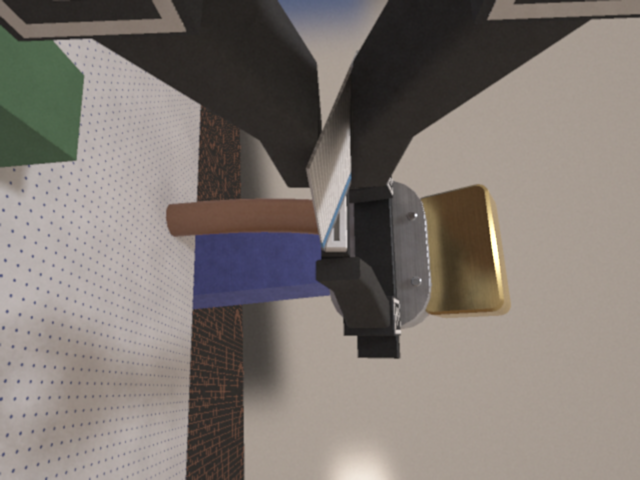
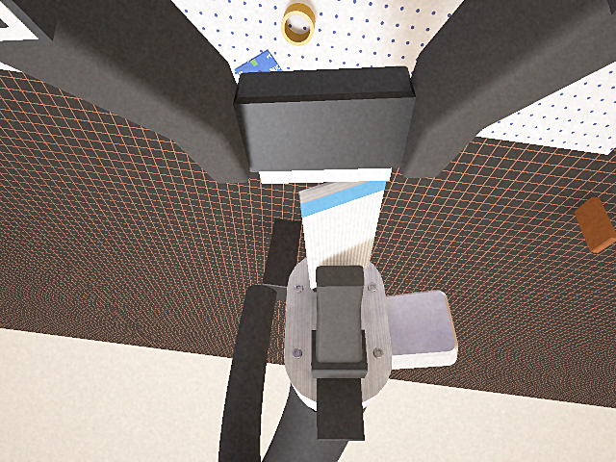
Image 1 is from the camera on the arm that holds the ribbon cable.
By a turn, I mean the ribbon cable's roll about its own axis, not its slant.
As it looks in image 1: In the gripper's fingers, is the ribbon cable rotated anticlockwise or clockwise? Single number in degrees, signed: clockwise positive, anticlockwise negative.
21
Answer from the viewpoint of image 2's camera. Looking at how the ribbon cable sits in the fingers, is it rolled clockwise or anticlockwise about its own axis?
anticlockwise
